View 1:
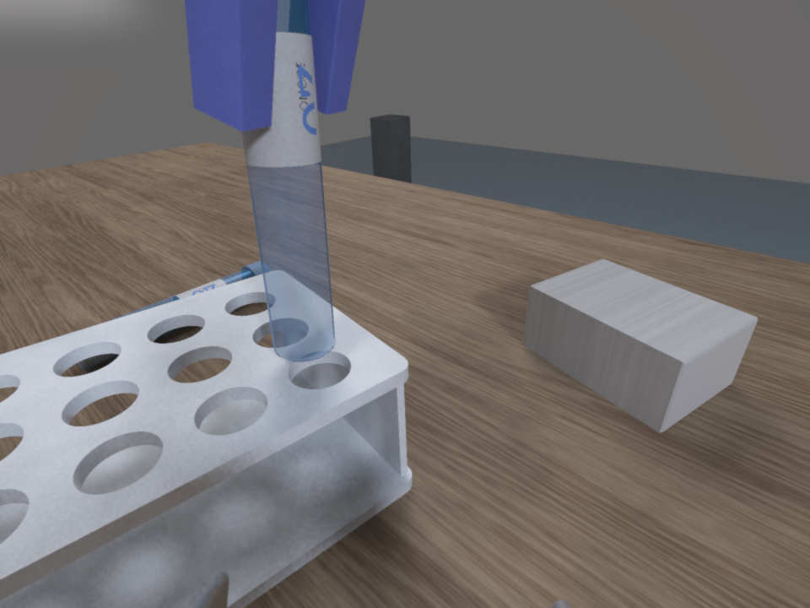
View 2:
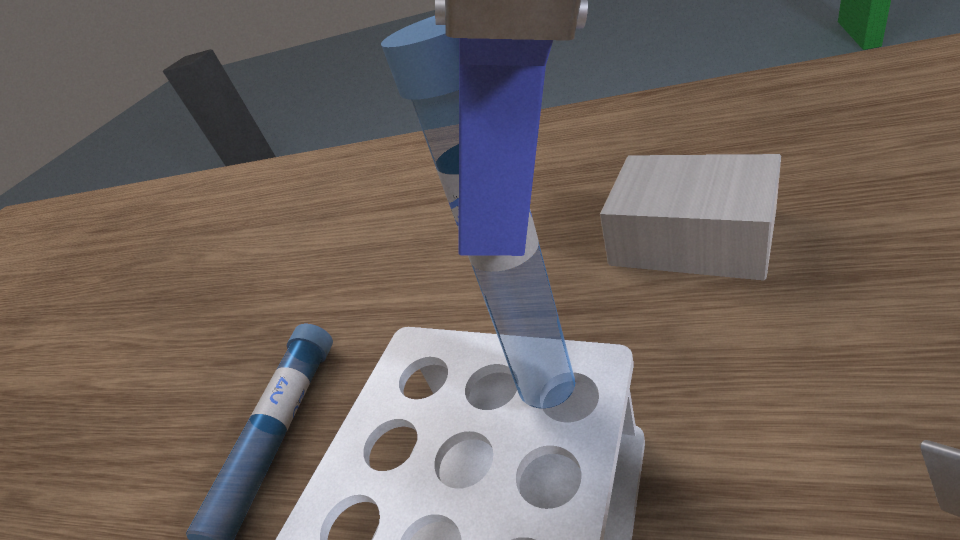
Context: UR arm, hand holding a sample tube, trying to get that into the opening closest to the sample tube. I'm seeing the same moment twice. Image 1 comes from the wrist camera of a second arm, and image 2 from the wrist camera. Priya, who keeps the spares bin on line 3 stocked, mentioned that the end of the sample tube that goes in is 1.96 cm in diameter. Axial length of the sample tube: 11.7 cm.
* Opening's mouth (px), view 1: [319, 368]
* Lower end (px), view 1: [305, 346]
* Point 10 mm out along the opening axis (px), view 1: [315, 343]
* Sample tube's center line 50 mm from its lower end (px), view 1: [287, 191]
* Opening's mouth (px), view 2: [568, 396]
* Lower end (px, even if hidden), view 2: [546, 386]
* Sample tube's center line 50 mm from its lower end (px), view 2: [510, 271]
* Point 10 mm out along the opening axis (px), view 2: [563, 378]
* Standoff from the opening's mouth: 5.7 mm
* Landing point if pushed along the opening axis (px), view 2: [549, 396]
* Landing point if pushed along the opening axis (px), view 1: [307, 361]
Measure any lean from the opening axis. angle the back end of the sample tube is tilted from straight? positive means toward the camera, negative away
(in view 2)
-4°
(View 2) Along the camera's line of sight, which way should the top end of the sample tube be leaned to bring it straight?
Toward the camera
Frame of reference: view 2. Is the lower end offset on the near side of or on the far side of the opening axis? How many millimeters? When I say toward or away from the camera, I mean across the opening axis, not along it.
Far side, 2.1 mm
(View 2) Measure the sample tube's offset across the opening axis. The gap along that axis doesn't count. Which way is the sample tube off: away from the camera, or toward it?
away
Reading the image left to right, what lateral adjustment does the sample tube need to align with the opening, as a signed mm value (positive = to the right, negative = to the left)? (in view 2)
+6.2 mm
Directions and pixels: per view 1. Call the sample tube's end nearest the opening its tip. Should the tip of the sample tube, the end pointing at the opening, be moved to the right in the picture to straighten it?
Yes
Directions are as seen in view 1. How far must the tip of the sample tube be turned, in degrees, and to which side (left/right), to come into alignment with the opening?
3 degrees, right
